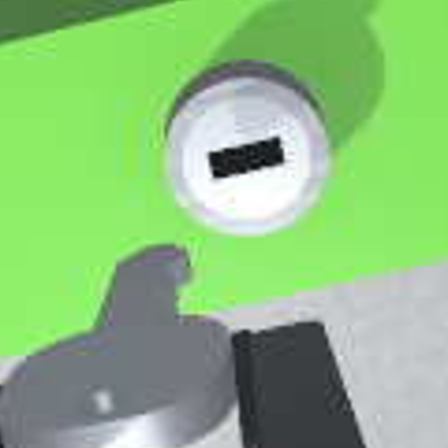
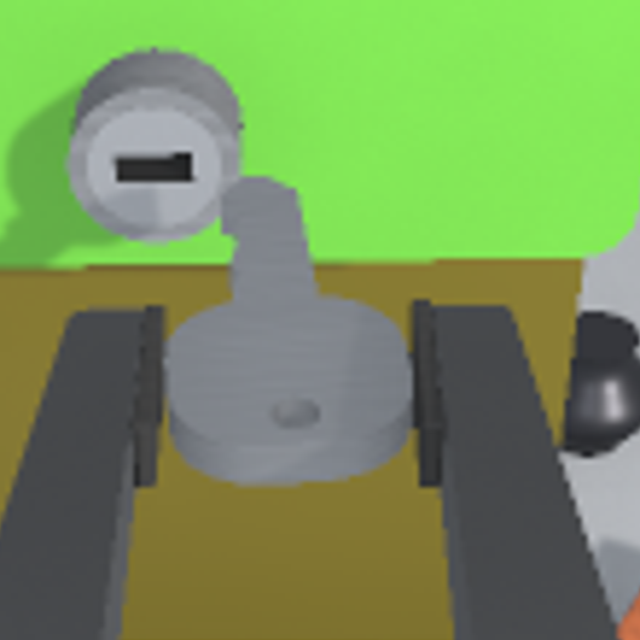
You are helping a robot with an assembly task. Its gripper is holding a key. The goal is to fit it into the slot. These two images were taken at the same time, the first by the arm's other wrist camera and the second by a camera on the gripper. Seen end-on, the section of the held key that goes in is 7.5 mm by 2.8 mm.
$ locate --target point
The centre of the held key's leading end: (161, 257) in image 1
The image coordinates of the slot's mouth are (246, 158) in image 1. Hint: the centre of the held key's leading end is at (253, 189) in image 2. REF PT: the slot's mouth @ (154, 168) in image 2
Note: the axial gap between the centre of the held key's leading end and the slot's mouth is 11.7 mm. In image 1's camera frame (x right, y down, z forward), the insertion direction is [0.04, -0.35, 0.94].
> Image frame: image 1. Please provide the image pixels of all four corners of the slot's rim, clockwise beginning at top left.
(206, 153), (279, 135), (286, 163), (213, 180)

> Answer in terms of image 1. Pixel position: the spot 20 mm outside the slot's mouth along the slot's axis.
(252, 219)

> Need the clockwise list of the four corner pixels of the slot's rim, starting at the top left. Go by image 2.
(114, 155), (192, 153), (193, 181), (116, 183)

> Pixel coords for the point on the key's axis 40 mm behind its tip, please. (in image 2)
(299, 461)

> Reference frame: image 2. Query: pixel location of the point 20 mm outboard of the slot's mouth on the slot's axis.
(142, 283)

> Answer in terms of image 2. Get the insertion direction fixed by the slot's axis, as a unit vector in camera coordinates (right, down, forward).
[0.08, -0.71, 0.70]

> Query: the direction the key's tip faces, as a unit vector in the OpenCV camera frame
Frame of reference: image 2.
[-0.02, -0.70, 0.71]

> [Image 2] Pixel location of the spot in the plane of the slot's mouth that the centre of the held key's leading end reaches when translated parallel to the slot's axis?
(255, 124)

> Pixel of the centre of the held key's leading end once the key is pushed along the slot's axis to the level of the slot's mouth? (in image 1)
(162, 219)

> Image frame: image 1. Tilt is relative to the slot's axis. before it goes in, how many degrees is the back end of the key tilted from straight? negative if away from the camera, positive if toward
-2°

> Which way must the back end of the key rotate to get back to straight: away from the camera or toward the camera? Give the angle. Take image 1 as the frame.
Toward the camera, 2°

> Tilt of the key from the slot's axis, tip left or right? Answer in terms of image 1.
Right

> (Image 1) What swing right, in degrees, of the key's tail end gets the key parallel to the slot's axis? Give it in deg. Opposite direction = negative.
6

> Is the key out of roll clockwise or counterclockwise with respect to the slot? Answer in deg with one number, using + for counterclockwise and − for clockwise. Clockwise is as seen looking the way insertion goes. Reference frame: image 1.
0

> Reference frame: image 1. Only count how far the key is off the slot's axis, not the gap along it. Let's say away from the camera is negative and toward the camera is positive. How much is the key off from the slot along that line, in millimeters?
-7 mm

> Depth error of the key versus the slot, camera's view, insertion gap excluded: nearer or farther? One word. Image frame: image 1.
farther

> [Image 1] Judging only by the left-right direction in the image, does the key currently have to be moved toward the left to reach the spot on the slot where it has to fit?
No

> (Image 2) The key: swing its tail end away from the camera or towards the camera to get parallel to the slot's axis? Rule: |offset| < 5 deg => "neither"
neither
